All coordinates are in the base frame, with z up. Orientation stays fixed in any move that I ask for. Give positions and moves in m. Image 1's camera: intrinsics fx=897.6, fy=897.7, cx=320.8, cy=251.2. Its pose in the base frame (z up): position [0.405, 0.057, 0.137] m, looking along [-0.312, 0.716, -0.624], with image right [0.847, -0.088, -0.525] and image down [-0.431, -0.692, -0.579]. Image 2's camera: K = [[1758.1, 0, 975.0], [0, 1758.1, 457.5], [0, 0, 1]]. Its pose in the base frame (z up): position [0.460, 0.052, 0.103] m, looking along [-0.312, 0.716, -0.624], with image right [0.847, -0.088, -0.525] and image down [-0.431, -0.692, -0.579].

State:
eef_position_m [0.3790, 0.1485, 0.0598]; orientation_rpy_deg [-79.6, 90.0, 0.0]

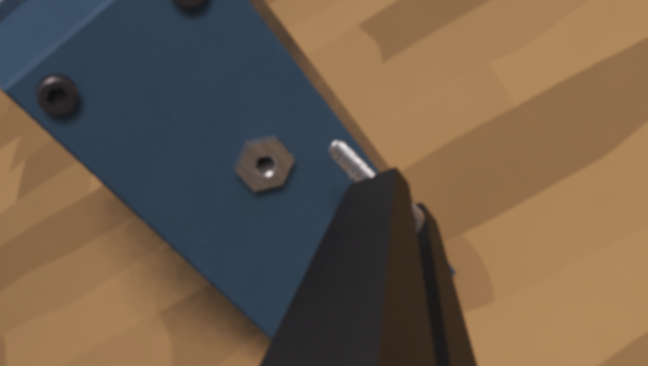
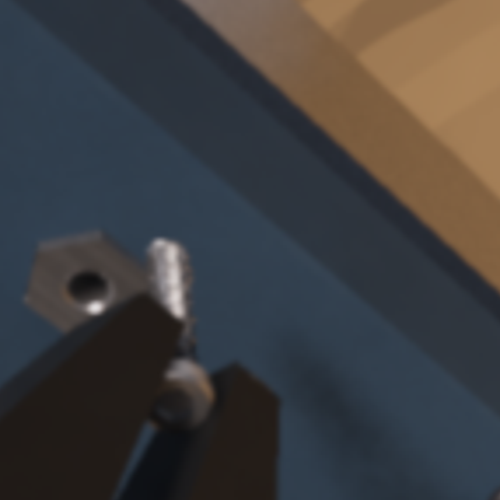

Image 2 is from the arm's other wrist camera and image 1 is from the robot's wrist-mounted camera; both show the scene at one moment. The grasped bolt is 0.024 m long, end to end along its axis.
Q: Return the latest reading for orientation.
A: [-79.6, 90.0, 0.0]
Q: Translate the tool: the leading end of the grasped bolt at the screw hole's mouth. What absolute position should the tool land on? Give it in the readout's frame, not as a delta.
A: [0.3653, 0.1561, 0.0583]
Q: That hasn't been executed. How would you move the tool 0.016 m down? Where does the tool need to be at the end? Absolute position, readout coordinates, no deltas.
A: [0.3790, 0.1485, 0.0438]
